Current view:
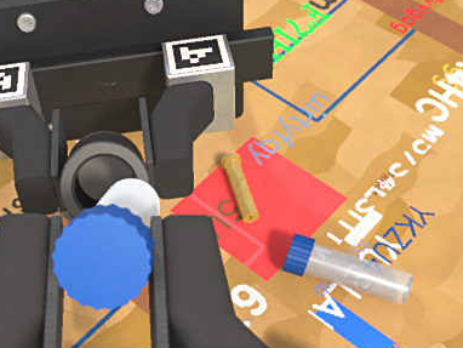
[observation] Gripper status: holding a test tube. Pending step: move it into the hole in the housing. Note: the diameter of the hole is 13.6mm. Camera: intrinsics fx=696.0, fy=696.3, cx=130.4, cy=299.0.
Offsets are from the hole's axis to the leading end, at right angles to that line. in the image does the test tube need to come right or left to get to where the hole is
left
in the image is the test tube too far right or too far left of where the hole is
too far right
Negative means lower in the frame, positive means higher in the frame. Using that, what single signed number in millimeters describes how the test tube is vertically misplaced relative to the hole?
-2.8 mm
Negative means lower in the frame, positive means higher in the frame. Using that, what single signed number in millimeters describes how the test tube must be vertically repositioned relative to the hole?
+2.8 mm
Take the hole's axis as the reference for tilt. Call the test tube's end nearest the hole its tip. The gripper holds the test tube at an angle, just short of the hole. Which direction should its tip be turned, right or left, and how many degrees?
Left, 7.8 degrees
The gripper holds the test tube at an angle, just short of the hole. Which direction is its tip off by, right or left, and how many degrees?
Right, 7.8 degrees
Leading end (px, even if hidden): (132, 206)
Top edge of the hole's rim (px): (104, 156)
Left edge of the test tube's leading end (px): (106, 205)
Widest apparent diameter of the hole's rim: 61 px
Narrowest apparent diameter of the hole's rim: 61 px
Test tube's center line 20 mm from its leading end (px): (121, 226)
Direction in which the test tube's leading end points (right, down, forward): [0.10, -0.31, 0.94]
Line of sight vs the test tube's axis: 12.3°
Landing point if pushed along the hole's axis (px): (130, 200)
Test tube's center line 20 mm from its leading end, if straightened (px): (135, 227)
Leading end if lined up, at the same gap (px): (105, 193)
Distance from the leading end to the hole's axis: 6.3 mm
